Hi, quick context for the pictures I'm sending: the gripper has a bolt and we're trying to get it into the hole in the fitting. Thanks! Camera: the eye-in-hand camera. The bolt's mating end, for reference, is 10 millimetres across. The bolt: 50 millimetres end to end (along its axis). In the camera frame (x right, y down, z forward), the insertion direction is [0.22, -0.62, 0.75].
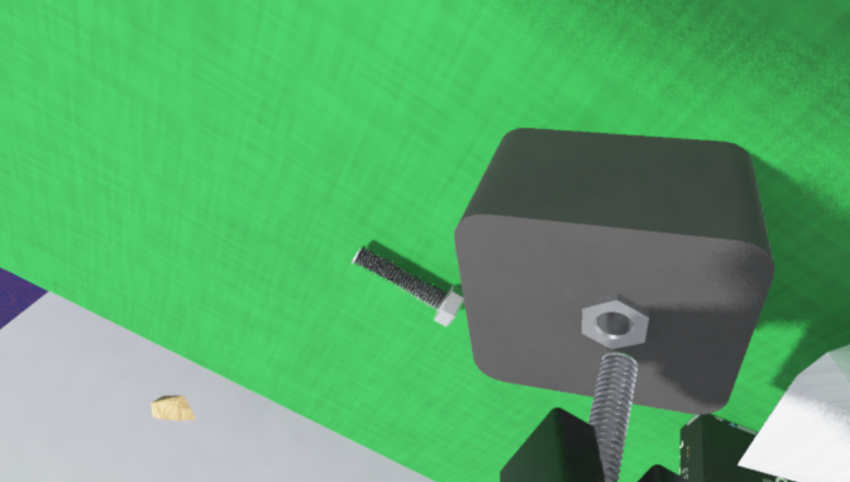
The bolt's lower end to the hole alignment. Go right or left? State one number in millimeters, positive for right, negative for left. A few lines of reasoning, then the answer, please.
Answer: Leading end at (620, 361), hole at (614, 325)
Gap along the axis ≈ 13.7 mm
Pushed straight in, it lands at (623, 323)
Its miss has a component of 9.5 px right
Scale that way ≈ 3.51 px/mm
Offset = 9.5 / 3.51 = 2.7 mm
Final answer: -2.7
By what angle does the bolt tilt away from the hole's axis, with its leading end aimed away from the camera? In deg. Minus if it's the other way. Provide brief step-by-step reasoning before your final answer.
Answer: Leading end at (620, 361)
20 mm back along its center line: (606, 431)
If it were straight, that would be at (613, 428)
The difference has a component of 5.3 px farther from the camera
At about 2.22 px/mm, that's 5.3 / 2.22 = 2.4 mm
Its back end leans asin(2.4 / 20) = 7° that way, so its leading end points closer to the camera
Final answer: -7
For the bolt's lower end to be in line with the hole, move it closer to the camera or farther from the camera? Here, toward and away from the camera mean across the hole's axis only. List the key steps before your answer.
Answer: Leading end at (620, 361), hole at (614, 325)
Gap along the axis ≈ 13.7 mm
Pushed straight in, it lands at (623, 323)
Its miss has a component of 3.4 px closer to the camera
Scale that way ≈ 2.3 px/mm
Offset = 3.4 / 2.3 = 1.5 mm
Final answer: Farther
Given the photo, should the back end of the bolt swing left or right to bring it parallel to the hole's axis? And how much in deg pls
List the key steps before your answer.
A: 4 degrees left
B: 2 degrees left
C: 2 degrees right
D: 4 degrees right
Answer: Leading end at (620, 361)
20 mm back along its center line: (606, 431)
If it were straight, that would be at (613, 428)
The difference has a component of 6.4 px left
At about 4.21 px/mm, that's 6.4 / 4.21 = 1.5 mm
Its back end leans asin(1.5 / 20) = 4° that way, so its leading end points right
Final answer: D
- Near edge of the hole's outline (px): (615, 313)
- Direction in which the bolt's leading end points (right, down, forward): [0.29, -0.70, 0.65]
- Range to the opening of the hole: 15.8 cm
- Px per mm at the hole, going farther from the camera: 2.3
